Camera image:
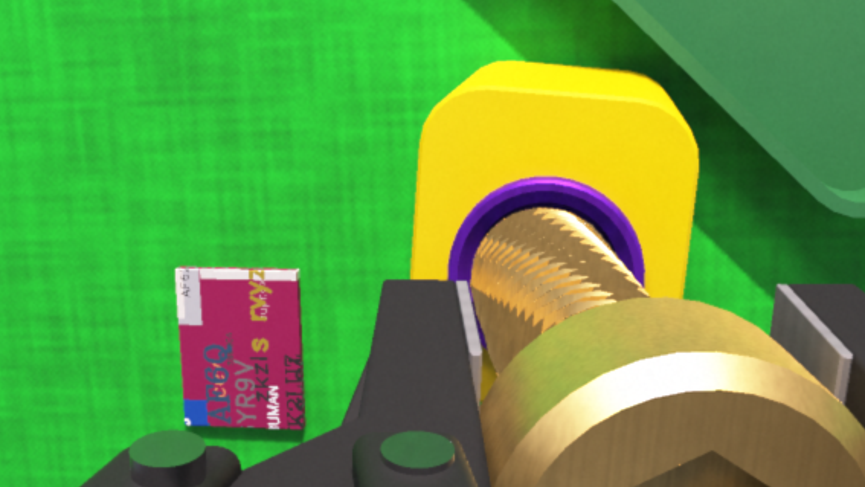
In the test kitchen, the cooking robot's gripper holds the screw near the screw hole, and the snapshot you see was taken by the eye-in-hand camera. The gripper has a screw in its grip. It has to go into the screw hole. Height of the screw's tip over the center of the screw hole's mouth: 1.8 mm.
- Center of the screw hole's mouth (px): (544, 277)
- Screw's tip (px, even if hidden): (540, 275)
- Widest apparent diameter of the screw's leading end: 131 px
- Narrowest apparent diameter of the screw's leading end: 124 px
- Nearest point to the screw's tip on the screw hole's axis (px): (544, 280)
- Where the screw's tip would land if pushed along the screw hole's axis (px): (540, 271)
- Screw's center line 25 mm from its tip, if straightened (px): (530, 328)

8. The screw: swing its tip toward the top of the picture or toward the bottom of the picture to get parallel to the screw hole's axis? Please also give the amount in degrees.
1° down

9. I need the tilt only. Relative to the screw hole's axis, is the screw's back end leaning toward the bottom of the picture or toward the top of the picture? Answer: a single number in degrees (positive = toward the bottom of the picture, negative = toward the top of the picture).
+1

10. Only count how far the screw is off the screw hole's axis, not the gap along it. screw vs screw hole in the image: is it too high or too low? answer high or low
high

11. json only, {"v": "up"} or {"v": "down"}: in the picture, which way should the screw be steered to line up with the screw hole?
{"v": "down"}
